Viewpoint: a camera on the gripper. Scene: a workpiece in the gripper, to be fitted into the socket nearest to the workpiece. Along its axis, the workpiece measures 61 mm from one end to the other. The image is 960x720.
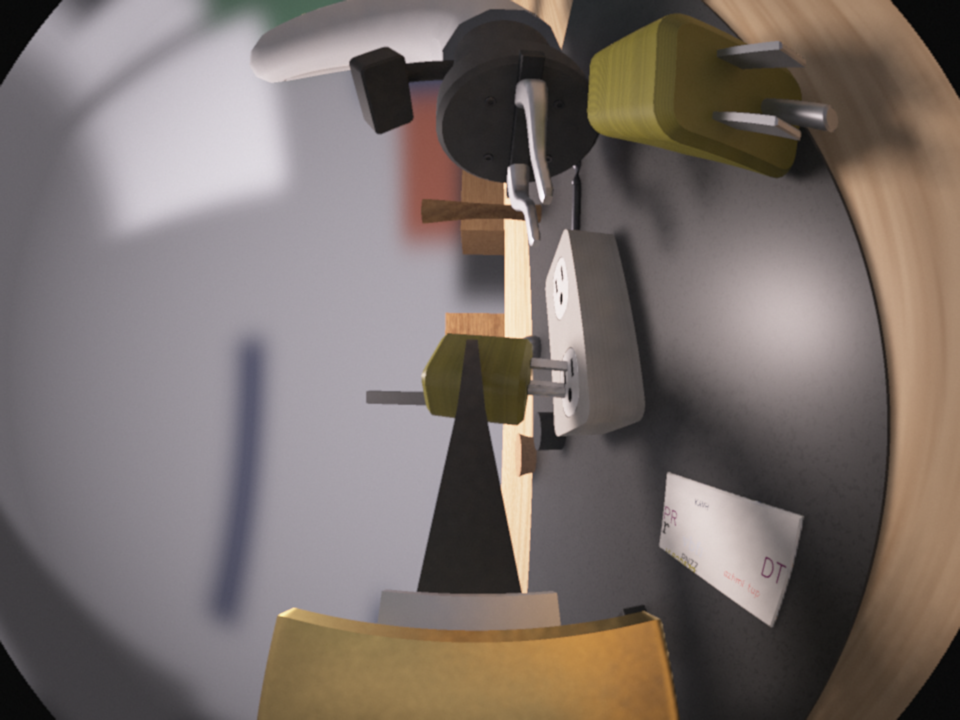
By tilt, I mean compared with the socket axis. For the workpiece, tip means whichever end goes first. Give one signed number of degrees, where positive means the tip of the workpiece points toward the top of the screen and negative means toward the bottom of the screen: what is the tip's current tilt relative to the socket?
-4.9
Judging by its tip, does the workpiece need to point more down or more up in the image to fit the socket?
up
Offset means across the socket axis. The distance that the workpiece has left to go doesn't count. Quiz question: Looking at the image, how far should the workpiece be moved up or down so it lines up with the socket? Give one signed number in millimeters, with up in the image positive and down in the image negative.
+0.9 mm
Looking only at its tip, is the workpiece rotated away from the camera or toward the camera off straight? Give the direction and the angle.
Toward the camera, 12.8°
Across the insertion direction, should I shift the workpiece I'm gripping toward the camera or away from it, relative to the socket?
I should shift it away from the camera.
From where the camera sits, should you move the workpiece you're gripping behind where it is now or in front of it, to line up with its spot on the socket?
Behind
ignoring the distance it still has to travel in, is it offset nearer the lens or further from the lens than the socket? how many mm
nearer the lens, 3.3 mm
